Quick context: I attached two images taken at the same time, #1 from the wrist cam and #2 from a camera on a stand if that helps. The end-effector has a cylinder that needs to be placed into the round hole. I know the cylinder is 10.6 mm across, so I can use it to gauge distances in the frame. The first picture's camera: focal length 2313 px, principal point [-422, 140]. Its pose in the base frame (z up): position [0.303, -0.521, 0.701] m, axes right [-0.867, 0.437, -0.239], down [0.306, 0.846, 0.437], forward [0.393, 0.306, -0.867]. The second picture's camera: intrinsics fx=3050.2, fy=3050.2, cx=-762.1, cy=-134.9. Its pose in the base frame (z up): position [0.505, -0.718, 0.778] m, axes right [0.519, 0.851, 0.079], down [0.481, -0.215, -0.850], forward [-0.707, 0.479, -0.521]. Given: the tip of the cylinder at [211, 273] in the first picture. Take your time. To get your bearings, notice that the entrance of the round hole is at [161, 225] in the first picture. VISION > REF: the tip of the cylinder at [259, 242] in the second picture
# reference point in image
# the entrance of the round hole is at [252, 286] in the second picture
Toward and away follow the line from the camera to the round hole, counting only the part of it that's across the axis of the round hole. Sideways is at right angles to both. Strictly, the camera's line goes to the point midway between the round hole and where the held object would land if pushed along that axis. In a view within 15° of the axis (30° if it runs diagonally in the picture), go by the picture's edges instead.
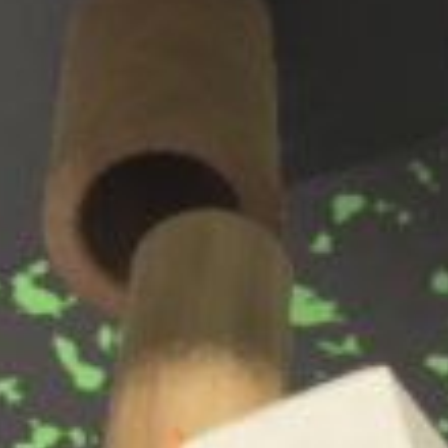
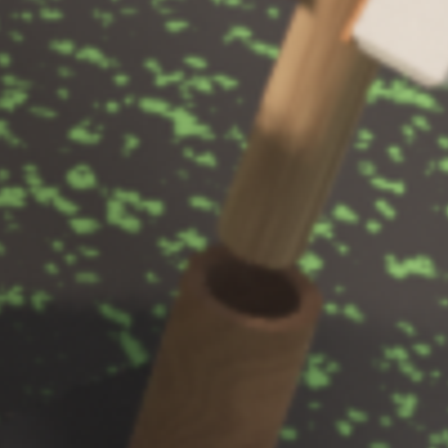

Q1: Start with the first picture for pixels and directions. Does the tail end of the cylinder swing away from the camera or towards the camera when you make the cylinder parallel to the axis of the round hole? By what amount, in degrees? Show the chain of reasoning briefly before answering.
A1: If it were straight, the cylinder would be seen about 29° from end-on
It's seen about 30° from end-on
Its tail end leans 30 - 29 = 1° away from the camera, so its tip points towards the camera
=> Towards, 1°
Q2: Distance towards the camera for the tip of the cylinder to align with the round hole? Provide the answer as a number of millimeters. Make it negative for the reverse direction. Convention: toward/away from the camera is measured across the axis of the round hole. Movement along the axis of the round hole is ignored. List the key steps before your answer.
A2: The first picture: tip at [211, 273], round hole at [161, 225]
The second picture: tip at [259, 242], round hole at [252, 286]
Let g be the gap along the axis, d the offset away from the first picture's camera, and s the offset to the right in the first picture
s ≈ 3.5 mm
In the first picture it looks 3.1 mm out along the axis: 0.47 g + 0.88 d - 0.02 s = 3.1
In the second picture it looks 5.3 mm out along the axis: 0.82 g + 0.34 d + 0.47 s = 5.3
Solving: g = 3.8 mm, d = 1.6 mm
=> 1.6
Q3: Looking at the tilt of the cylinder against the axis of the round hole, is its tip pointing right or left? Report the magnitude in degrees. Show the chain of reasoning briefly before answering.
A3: Tip at [211, 273]
10 mm back along its center line: [204, 350]
If it were straight, that would be at [211, 348]
The difference has a component of 7.4 px left
At about 16.03 px/mm, that's 7.4 / 16.03 = 0.5 mm
Its tail end leans asin(0.5 / 10) = 3° that way, so its tip points right
=> Right, 3°
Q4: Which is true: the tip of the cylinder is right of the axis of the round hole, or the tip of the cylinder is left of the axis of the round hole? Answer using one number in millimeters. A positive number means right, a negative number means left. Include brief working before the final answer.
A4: Tip at [211, 273], round hole at [161, 225]
Gap along the axis ≈ 3.9 mm
Pushed straight in, it lands at [212, 245]
Its miss has a component of 51.4 px right
Scale that way ≈ 14.79 px/mm
Offset = 51.4 / 14.79 = 3.5 mm
=> 3.5
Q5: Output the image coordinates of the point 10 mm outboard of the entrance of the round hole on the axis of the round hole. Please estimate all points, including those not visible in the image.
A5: [157, 296]
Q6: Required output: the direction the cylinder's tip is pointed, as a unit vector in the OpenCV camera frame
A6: [0.28, -0.46, 0.84]
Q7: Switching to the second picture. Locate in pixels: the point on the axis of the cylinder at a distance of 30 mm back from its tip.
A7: [335, 45]
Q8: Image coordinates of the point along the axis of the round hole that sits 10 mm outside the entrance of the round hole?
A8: [274, 221]
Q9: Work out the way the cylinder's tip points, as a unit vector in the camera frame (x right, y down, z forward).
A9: [-0.11, 0.83, 0.55]
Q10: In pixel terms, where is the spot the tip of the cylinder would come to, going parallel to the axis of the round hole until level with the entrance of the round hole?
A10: [250, 267]
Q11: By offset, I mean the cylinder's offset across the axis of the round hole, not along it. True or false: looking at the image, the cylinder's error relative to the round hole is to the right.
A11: False
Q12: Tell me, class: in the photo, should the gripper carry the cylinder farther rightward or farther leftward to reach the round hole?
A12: It should carry it farther rightward.
